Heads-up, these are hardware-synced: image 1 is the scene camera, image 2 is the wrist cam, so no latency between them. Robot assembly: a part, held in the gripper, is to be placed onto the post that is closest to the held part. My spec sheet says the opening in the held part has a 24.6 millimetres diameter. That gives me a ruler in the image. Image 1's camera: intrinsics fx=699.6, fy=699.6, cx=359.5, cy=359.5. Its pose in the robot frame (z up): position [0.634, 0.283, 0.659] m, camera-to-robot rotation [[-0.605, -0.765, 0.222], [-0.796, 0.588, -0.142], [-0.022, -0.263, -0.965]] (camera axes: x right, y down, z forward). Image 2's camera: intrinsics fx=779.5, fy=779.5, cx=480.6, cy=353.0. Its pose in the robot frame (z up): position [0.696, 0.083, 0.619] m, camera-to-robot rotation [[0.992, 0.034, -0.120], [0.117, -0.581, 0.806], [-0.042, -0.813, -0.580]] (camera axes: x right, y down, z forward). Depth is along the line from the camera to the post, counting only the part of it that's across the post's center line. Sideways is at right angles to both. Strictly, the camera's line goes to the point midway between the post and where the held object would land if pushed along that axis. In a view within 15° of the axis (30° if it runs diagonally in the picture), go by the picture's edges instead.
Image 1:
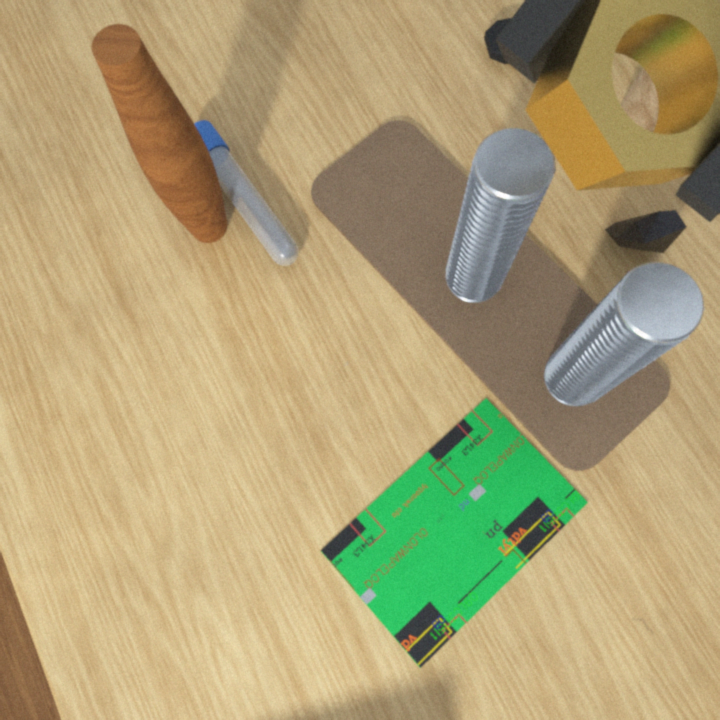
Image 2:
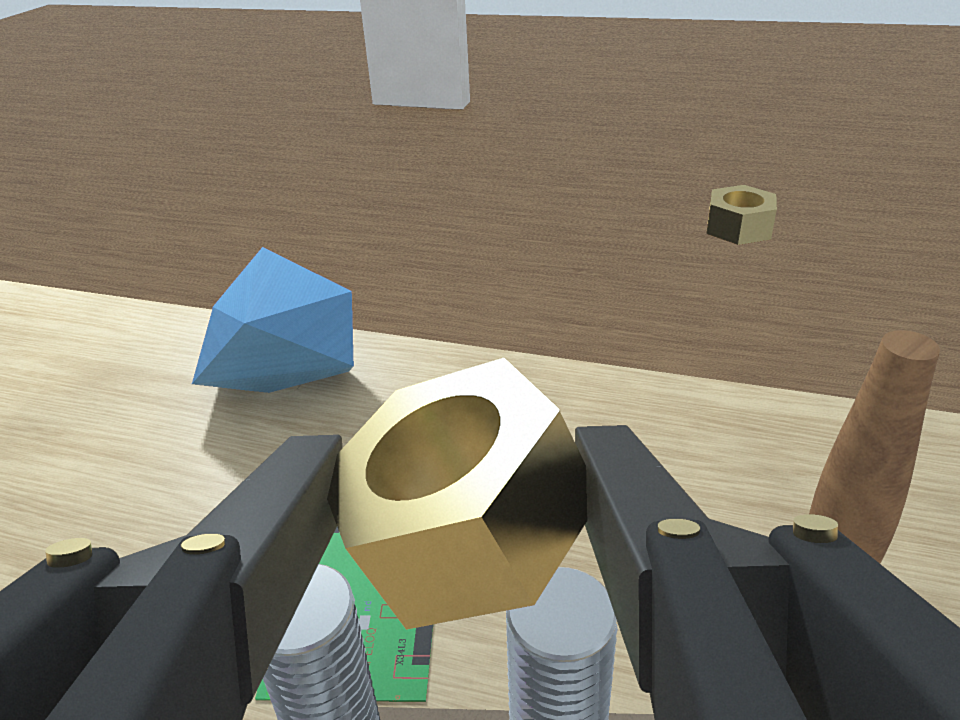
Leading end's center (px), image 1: [611, 105]
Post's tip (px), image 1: [515, 161]
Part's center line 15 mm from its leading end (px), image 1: [650, 83]
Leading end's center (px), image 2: [482, 526]
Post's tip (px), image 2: [561, 609]
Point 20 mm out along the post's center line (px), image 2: [563, 544]
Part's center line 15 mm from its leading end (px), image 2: [446, 467]
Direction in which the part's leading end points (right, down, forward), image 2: [0.40, 0.77, 0.49]
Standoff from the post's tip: 34 mm
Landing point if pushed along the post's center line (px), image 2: [489, 642]
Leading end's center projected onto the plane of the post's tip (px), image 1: [572, 179]
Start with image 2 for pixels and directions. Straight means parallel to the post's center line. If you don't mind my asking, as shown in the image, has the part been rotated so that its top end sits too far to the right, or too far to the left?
Its top end sits 21° too far to the left.
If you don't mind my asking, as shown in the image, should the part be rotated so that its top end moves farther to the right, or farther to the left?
Its top end should move 21° farther to the right.
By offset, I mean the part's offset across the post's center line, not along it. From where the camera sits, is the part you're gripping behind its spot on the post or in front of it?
In front
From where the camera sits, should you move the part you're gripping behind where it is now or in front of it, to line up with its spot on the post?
Behind
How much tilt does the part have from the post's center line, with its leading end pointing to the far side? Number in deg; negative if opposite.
-2
